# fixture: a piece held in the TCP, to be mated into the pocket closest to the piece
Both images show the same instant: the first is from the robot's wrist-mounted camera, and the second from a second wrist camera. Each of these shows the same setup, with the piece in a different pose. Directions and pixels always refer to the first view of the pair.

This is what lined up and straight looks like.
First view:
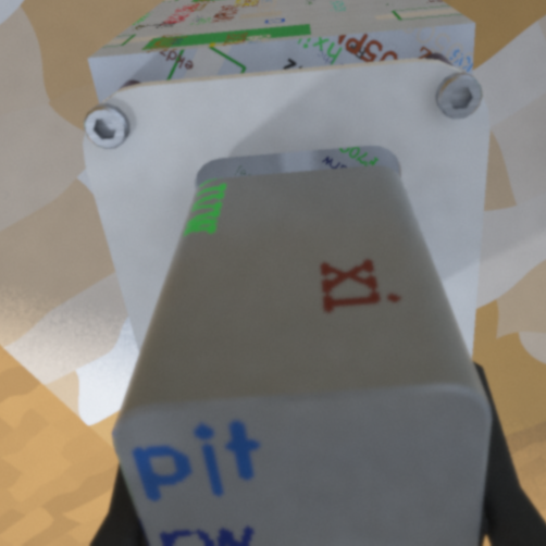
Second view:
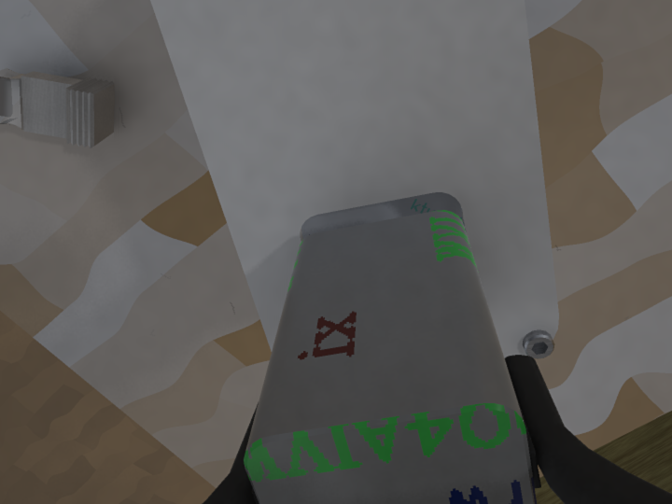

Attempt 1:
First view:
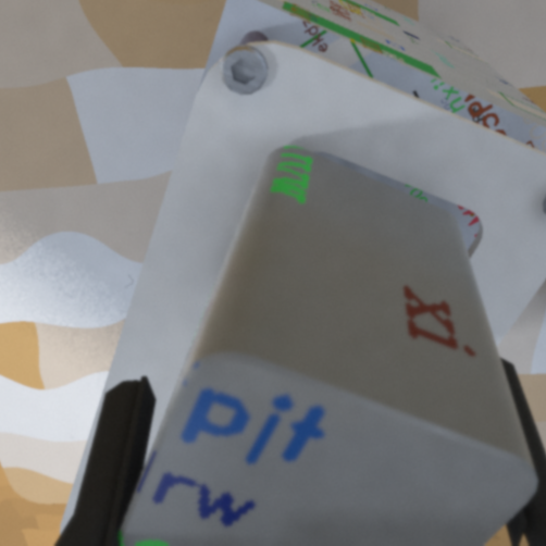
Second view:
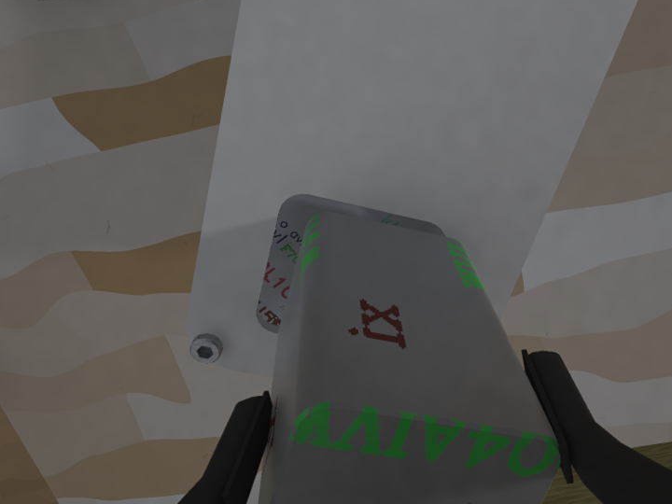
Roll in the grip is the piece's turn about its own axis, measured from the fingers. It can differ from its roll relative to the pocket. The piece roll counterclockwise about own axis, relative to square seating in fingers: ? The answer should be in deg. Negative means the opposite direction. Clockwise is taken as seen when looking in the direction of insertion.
-27.7
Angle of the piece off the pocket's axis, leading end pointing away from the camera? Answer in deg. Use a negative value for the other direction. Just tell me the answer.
-0.8
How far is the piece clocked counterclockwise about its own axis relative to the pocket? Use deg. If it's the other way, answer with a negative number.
-0.7
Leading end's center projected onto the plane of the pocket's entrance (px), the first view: (330, 255)
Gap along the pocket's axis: 0.26 cm
